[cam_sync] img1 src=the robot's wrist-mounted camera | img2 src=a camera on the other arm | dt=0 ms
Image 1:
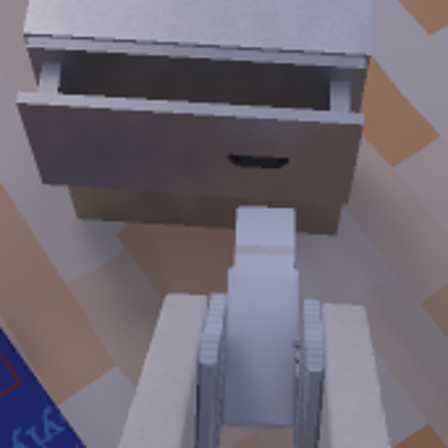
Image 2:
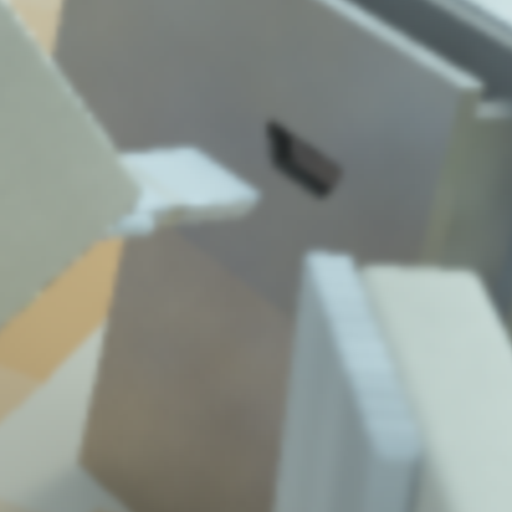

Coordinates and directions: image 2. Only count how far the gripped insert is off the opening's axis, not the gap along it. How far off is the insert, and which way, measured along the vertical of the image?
1.4 mm toward the bottom
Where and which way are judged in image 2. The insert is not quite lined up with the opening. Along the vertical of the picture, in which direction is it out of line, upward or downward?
Downward
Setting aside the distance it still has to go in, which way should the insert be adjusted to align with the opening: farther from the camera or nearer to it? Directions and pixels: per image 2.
Farther
